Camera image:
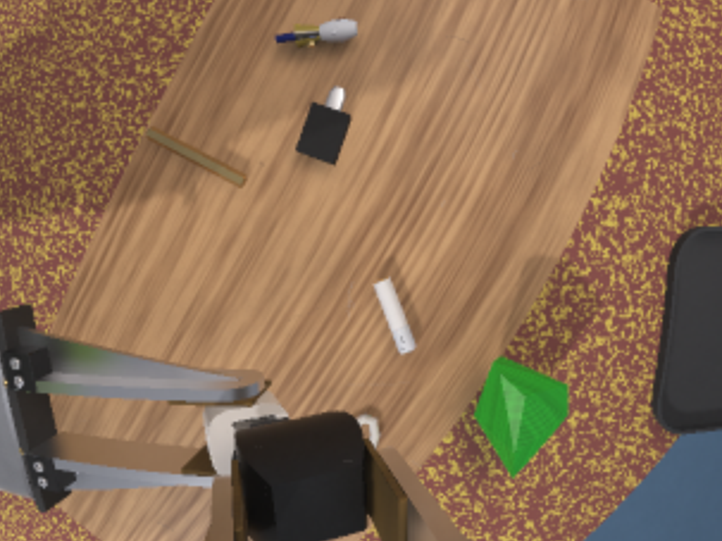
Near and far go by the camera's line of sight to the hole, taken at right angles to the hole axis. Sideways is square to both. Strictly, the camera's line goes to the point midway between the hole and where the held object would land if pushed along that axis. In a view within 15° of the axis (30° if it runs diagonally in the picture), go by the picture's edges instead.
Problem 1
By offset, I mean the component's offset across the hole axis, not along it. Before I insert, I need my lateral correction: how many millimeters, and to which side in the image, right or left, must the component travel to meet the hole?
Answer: 4.4 mm, left
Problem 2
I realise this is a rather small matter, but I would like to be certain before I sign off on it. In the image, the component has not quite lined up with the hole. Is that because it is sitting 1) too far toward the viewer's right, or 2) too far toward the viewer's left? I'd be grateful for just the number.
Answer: 1
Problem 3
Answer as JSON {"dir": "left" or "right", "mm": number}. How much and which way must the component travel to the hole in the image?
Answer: {"dir": "left", "mm": 4.4}
